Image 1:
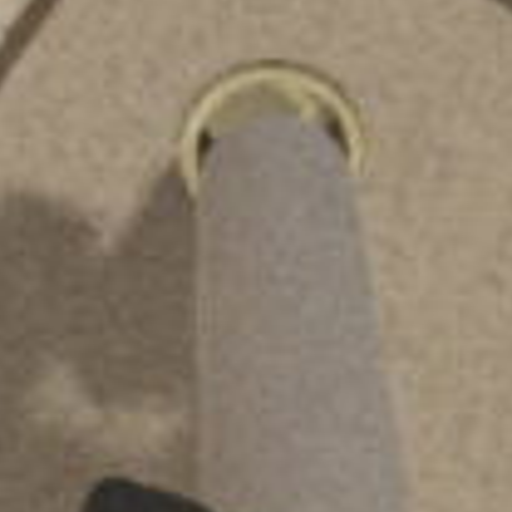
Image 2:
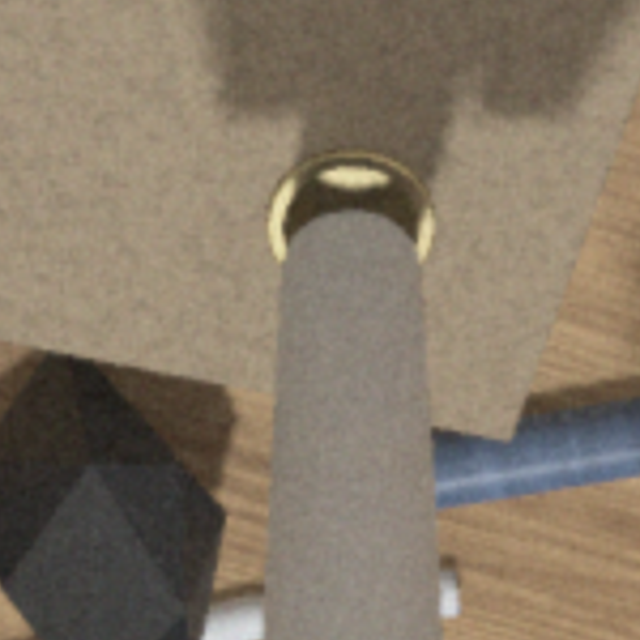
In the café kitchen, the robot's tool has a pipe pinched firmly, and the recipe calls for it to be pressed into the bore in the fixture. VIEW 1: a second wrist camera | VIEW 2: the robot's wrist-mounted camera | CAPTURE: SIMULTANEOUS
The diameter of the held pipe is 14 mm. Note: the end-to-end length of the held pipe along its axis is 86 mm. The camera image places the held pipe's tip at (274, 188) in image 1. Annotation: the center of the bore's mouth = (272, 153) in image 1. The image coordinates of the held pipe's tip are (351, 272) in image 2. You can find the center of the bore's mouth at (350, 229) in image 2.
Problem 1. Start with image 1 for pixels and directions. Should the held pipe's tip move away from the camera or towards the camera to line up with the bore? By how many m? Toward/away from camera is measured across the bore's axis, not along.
0.0000 m
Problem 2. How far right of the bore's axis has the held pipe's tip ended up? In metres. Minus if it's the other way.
0.0000
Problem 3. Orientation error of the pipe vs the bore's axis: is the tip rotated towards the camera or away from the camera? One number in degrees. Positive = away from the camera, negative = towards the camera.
0
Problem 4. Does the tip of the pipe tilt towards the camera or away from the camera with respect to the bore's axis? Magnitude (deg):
0°
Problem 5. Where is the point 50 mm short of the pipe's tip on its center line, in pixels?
(300, 466)
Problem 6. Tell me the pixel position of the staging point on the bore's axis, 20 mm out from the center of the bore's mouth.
(279, 240)
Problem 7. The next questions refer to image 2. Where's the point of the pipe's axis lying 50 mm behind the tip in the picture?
(352, 604)
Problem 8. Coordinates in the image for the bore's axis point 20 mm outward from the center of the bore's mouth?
(351, 335)
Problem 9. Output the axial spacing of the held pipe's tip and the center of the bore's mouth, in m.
0.0085 m
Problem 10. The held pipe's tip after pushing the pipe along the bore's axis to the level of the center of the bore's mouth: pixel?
(351, 229)
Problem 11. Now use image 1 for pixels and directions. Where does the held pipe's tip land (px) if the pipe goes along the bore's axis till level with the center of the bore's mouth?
(271, 153)
